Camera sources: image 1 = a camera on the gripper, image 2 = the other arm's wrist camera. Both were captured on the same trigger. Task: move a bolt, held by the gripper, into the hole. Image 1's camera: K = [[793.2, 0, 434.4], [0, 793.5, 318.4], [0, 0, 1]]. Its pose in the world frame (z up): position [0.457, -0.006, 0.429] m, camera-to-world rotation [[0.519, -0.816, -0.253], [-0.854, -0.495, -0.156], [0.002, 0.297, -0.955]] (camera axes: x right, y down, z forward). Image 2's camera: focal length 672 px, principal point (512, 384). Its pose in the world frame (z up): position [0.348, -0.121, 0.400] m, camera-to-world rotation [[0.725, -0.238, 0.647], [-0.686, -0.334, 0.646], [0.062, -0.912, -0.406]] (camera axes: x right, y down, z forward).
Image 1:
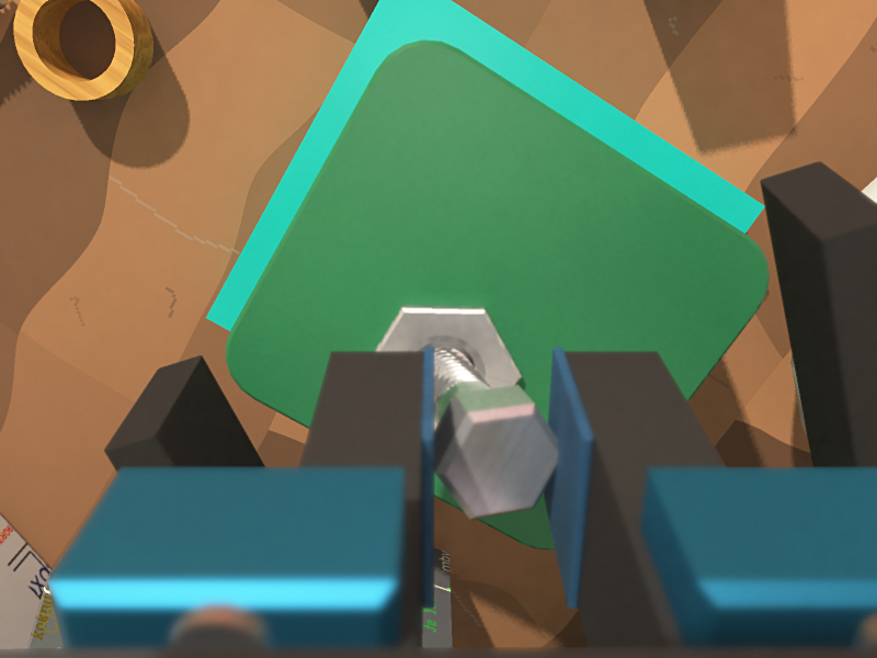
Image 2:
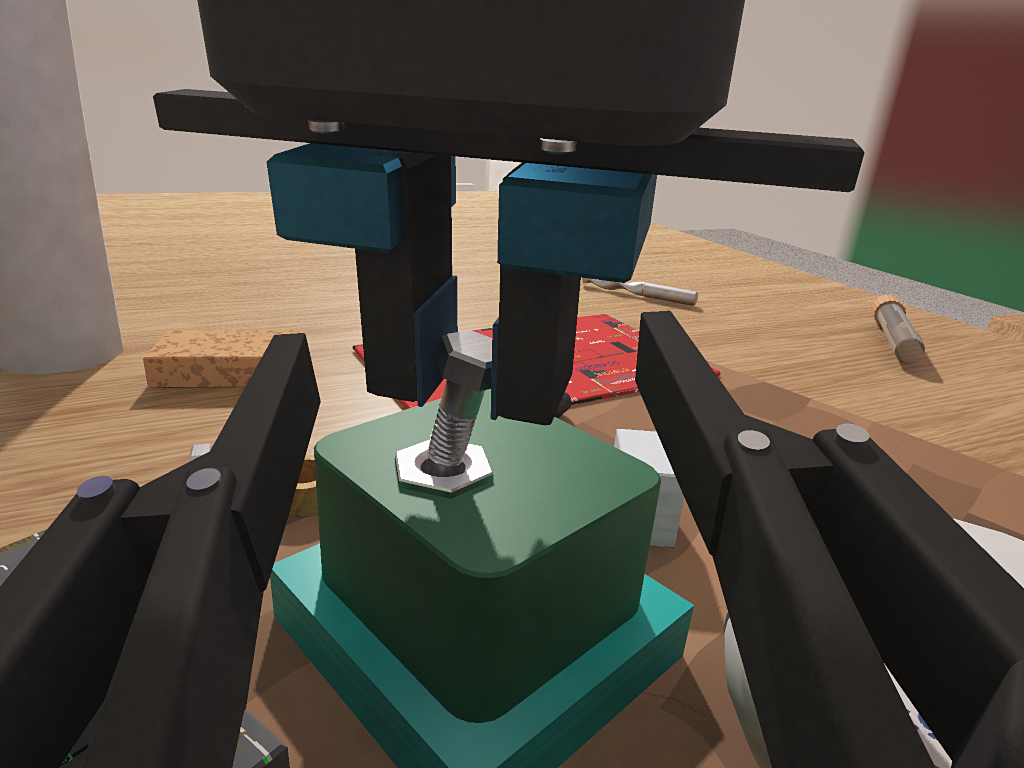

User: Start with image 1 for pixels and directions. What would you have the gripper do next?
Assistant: Tilt the bolt's tail end 13.6° left, pivoting on its tip. Move the bolt 0.08 cm away from the camera. Then push it straight in.
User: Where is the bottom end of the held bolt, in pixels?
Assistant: (442, 373)
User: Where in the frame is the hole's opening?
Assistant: (442, 376)
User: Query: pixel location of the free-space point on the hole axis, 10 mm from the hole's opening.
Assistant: (443, 406)
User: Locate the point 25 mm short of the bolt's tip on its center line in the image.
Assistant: (500, 461)
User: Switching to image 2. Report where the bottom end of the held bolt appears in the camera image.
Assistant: (444, 455)
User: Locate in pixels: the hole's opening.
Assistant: (443, 461)
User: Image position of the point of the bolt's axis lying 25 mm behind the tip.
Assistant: (476, 350)
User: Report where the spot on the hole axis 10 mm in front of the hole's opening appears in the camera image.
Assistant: (444, 418)
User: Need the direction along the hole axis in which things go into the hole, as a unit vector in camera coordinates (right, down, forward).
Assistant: [-0.06, 0.91, 0.41]
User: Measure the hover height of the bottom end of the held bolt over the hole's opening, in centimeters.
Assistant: 0.10 cm
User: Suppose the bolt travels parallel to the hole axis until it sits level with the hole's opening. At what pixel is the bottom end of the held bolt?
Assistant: (444, 459)
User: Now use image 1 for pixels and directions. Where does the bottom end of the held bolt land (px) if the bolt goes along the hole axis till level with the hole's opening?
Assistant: (442, 371)
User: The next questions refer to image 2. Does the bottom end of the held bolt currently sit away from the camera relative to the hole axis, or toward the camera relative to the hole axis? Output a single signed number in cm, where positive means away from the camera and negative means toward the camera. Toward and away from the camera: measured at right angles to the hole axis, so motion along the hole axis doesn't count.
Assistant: 0.08
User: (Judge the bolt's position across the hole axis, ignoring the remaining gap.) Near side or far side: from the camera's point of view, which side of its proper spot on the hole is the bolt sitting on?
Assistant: Far side
